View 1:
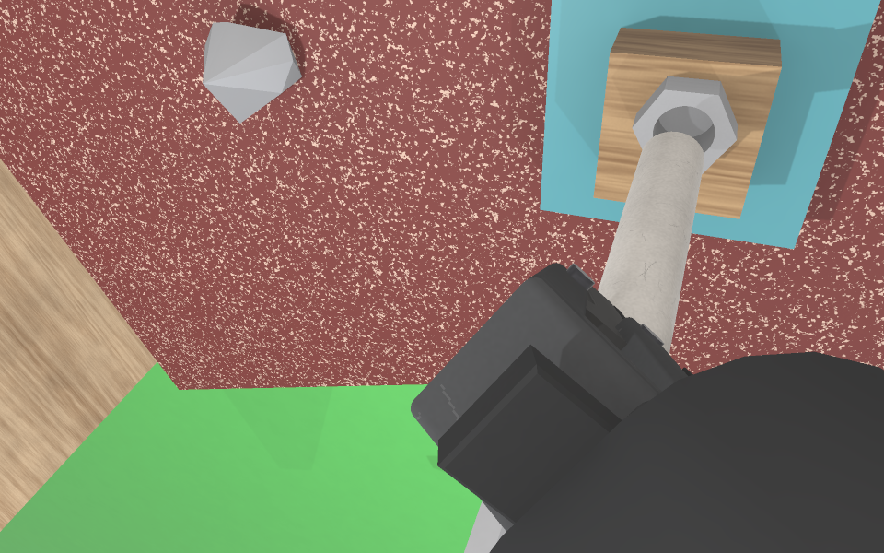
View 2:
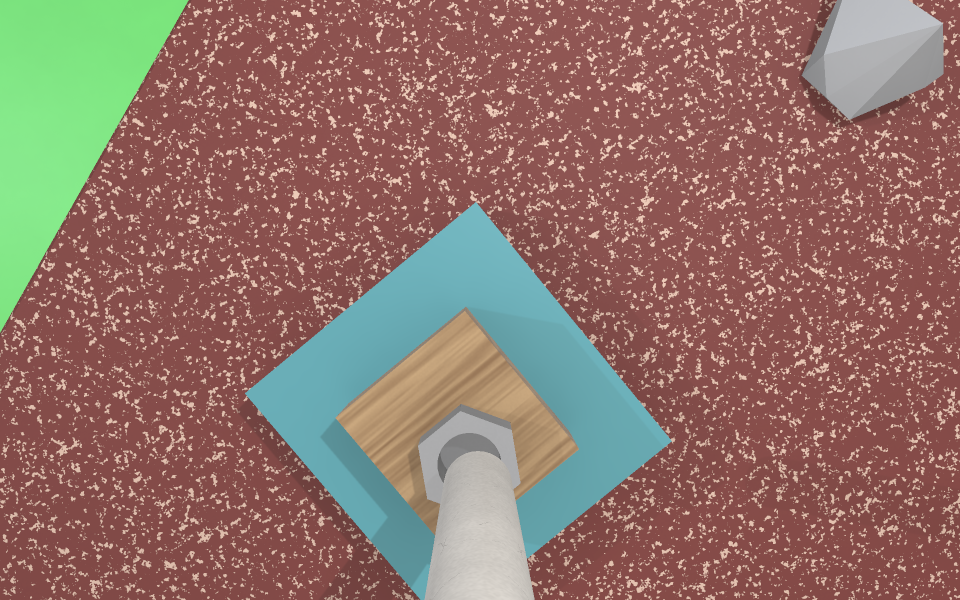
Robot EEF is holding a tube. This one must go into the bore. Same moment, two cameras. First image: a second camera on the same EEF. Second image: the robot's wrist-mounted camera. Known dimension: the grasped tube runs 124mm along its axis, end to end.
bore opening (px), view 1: x=683, y=133
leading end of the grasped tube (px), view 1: x=671, y=159
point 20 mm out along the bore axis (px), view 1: x=678, y=163
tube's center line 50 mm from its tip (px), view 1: x=647, y=258
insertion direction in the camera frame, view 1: [0.33, -0.60, 0.73]
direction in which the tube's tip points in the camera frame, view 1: [0.36, -0.62, 0.70]
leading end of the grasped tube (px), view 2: x=477, y=485
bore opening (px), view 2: x=469, y=464
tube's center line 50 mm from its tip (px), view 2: x=478, y=549
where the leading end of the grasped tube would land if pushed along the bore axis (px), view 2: x=477, y=464
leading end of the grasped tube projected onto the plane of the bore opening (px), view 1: x=677, y=128

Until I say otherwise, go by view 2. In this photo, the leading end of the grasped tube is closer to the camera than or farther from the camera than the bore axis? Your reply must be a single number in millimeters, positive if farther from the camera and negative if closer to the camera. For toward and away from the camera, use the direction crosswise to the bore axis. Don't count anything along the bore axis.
-0.1

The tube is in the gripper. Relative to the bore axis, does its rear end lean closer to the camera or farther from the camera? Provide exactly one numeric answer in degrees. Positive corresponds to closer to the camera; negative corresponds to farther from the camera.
+2

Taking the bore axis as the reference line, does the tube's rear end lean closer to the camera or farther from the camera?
closer

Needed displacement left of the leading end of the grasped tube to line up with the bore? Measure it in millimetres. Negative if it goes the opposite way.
+2.5

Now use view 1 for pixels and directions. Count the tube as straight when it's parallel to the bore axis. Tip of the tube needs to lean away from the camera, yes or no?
Yes

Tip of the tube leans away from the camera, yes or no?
No
